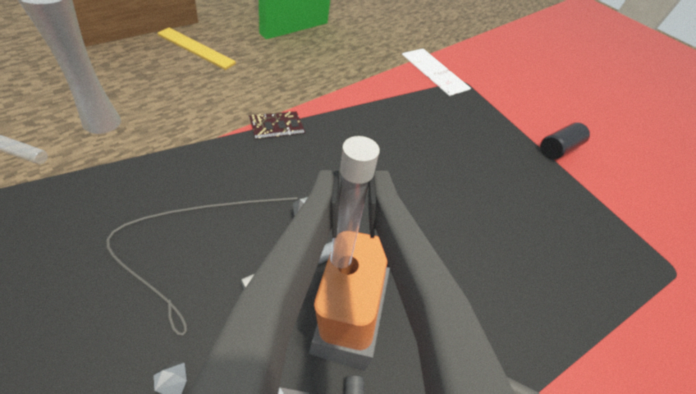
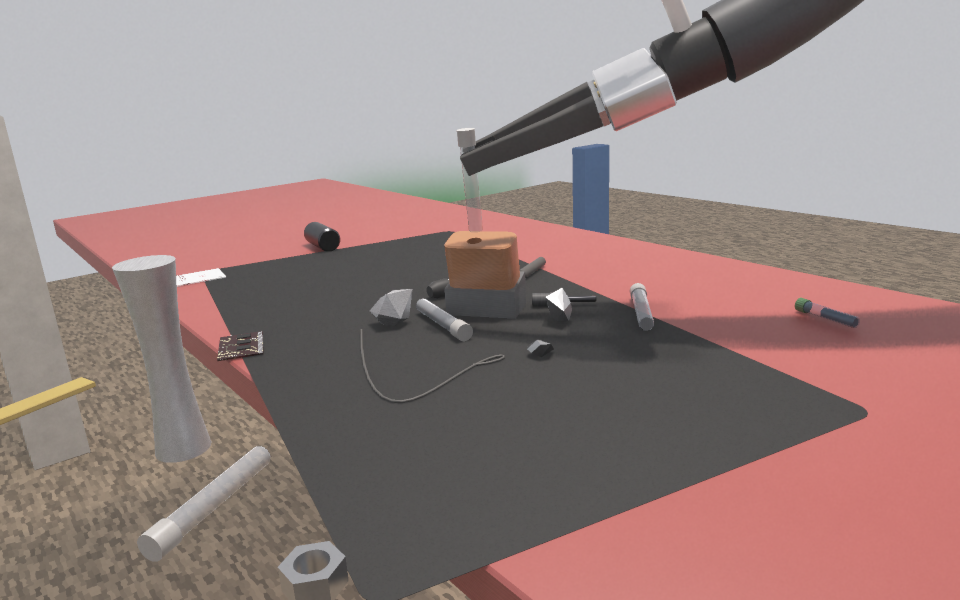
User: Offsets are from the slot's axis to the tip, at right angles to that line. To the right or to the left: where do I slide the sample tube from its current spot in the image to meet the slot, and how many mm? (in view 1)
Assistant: To the right, 4.4 mm
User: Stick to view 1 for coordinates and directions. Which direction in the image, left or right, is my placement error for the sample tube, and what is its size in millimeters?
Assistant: Left, 4.4 mm
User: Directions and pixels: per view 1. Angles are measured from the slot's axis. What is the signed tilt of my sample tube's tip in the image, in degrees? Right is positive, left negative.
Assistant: -7°
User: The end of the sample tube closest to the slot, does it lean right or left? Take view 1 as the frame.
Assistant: It leans left.
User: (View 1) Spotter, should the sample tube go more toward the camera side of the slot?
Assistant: No
